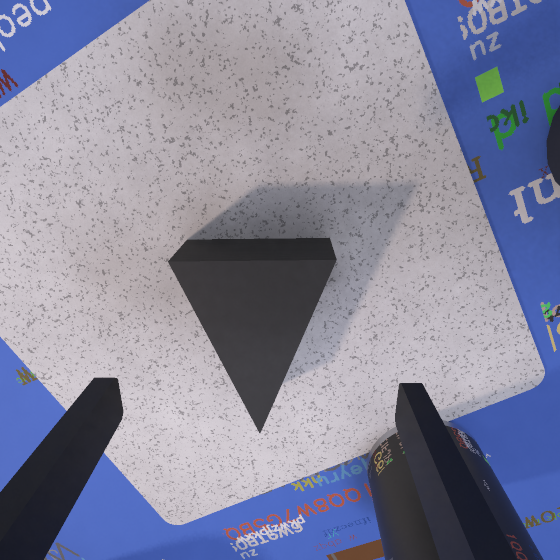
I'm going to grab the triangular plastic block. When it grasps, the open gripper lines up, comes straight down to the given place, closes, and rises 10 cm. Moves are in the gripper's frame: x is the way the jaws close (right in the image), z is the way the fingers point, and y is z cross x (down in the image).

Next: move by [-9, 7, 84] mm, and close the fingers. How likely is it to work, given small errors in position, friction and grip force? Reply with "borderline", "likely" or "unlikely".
likely

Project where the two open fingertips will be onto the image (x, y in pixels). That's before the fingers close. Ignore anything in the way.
[168, 304] and [338, 306]

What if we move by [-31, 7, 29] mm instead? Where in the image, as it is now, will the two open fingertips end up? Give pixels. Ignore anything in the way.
[73, 361] and [295, 365]

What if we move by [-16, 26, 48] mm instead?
[136, 376] and [329, 379]

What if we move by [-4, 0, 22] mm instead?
[132, 357] and [370, 361]

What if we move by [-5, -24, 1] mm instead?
[94, 328] and [387, 332]

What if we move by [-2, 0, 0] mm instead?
[113, 395] and [389, 400]

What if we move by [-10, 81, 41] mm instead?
[156, 480] and [336, 484]

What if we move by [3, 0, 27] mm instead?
[157, 351] and [388, 354]
